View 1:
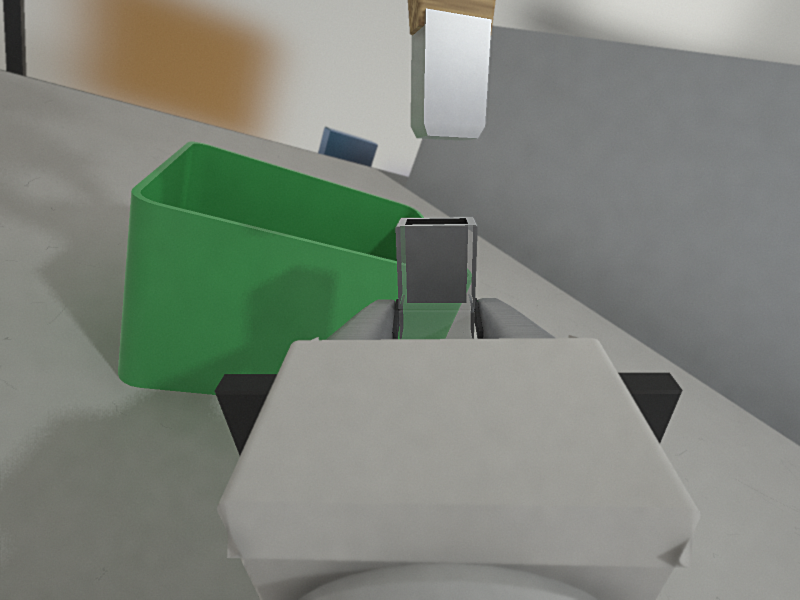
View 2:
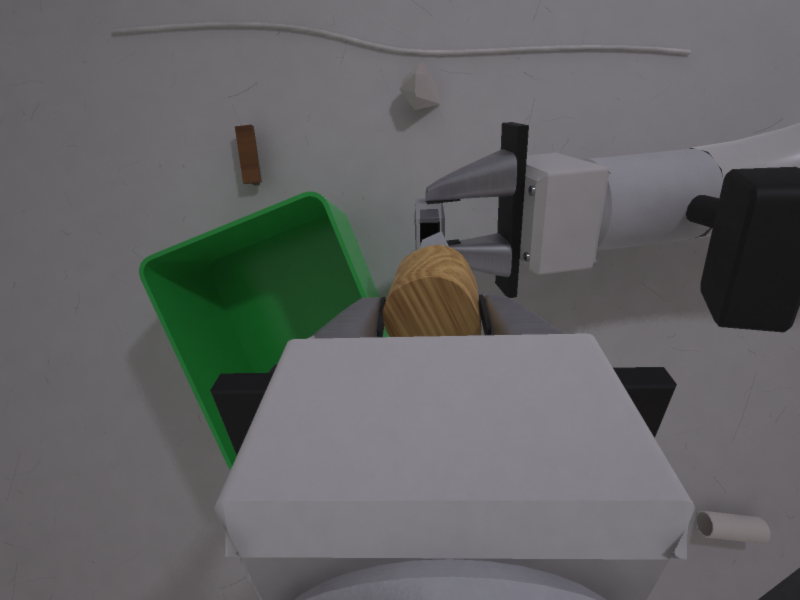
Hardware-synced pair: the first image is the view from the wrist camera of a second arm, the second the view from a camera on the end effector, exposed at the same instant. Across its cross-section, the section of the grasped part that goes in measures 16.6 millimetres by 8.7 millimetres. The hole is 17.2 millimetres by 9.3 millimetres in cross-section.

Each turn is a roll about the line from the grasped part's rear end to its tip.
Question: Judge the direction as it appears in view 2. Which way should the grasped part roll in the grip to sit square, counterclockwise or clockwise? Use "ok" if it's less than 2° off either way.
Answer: clockwise
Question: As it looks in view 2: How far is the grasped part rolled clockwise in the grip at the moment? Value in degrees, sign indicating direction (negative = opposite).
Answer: -25
